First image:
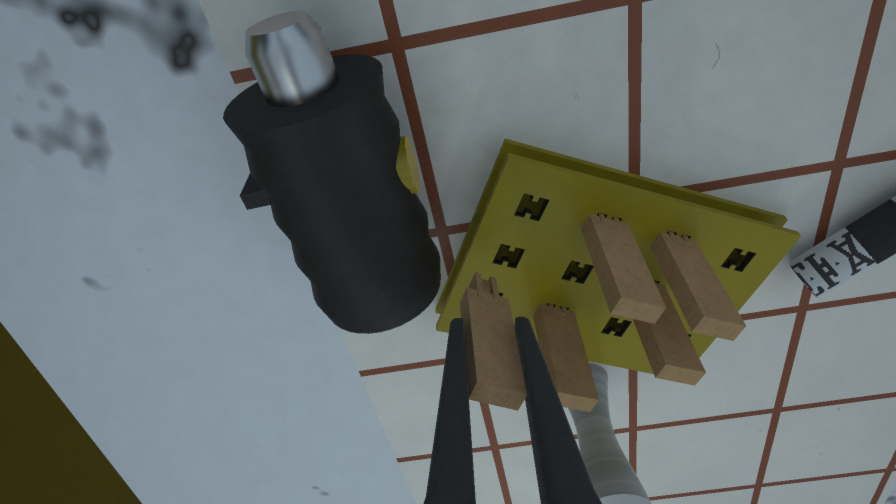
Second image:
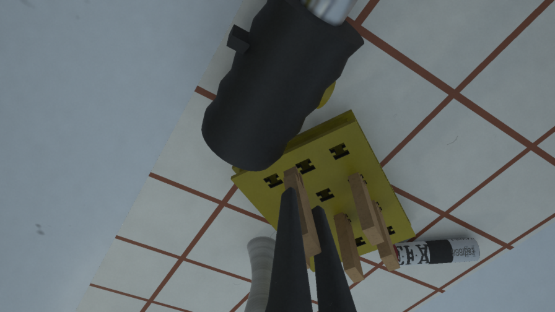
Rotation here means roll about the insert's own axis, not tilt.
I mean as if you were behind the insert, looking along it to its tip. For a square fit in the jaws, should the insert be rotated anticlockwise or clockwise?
Anticlockwise
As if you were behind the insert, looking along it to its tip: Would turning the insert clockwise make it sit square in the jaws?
No
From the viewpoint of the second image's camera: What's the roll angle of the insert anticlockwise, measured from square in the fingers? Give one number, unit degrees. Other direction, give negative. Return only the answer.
-20
